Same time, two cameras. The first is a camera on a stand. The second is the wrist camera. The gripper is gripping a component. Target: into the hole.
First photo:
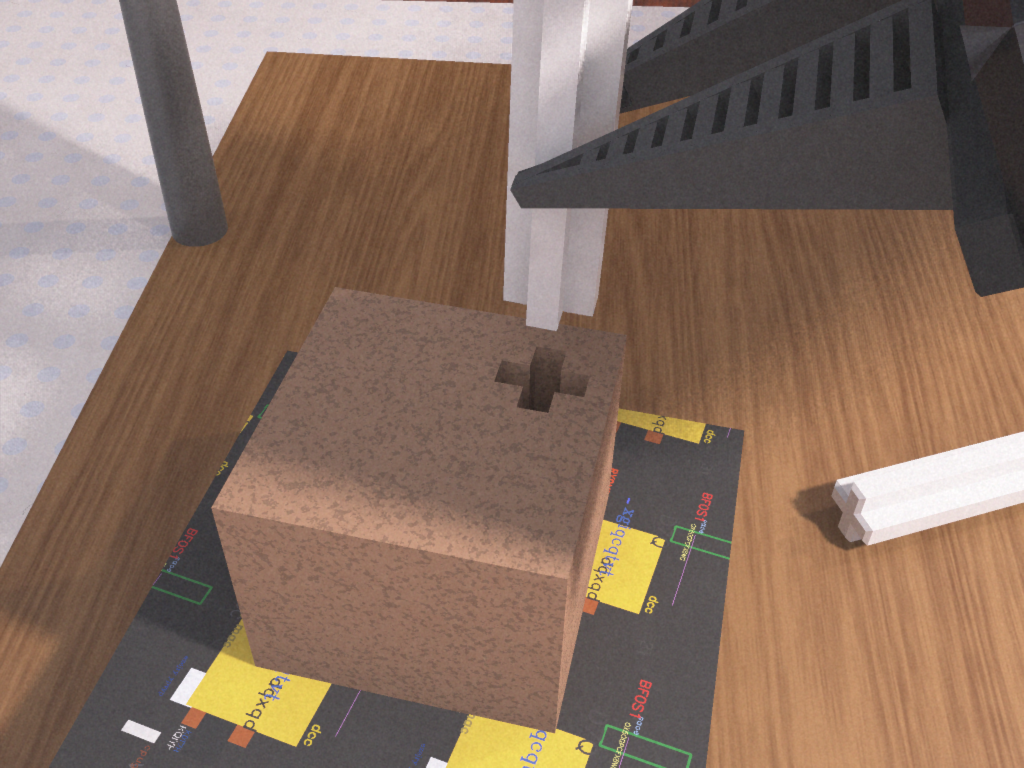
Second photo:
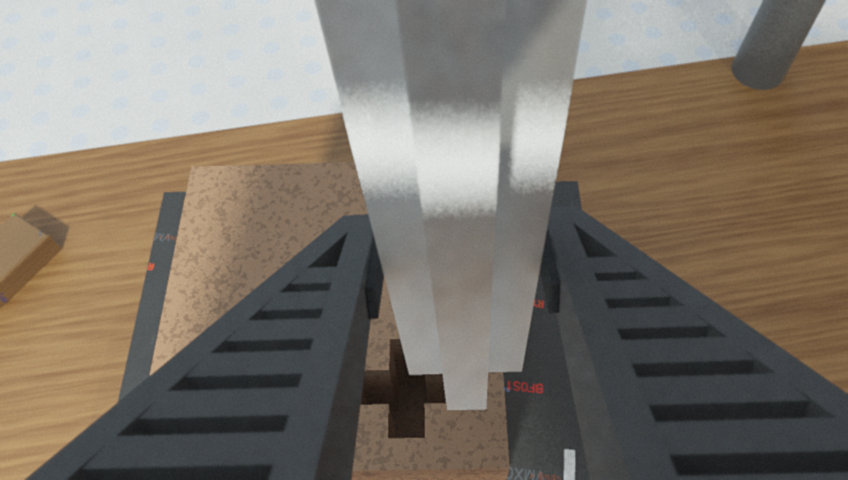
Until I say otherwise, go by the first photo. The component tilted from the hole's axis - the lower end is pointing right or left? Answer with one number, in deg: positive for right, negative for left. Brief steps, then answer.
Lower end at x=550, y=302
50 mm back along its center line: x=567, y=85
If it were straight, that would be at x=561, y=80
The difference has a component of 5.8 px right
At about 5.8 px/mm, that's 5.8 / 5.8 = 1.0 mm
Its top leans asin(1.0 / 50) = 1° that way, so its lower end points left
Answer: -1
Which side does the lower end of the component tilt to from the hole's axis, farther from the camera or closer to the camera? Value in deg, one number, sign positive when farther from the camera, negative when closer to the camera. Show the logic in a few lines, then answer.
If it were straight, the component would be seen about 50° from end-on
It's seen about 49° from end-on
Its top leans 50 - 49 = 1° closer to the camera, so its lower end points farther from the camera
Answer: +1
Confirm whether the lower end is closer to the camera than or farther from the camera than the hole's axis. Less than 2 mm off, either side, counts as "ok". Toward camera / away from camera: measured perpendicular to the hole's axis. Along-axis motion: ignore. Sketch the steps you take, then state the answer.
The first photo: lower end at x=550, y=302, hole at x=542, y=378
The second photo: lower end at x=464, y=357, hole at x=406, y=386
Let g be the gap along the axis, d the offset away from the first photo's camera, and s the offset to the right in the first photo
s ≈ 1.0 mm
In the first photo it looks 15.6 mm out along the axis: 0.72 g + 0.69 d = 15.6
In the second photo it looks 10.5 mm across the axis (right is positive): 1.0 d = 10.5
Solving: g = 11.6 mm, d = 10.5 mm
Answer: farther
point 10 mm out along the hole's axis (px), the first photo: x=543, y=342
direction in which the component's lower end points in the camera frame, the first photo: [-0.03, 0.70, 0.72]
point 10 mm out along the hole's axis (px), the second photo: x=403, y=367
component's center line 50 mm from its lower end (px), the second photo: x=458, y=197
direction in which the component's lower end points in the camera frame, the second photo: [0.06, 0.49, 0.87]
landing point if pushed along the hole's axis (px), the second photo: x=463, y=380
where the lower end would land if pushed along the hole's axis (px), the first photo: x=548, y=344
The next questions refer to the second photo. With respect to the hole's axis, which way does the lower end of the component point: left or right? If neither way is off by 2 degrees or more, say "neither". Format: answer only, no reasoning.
neither
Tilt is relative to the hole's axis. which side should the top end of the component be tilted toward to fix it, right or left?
right
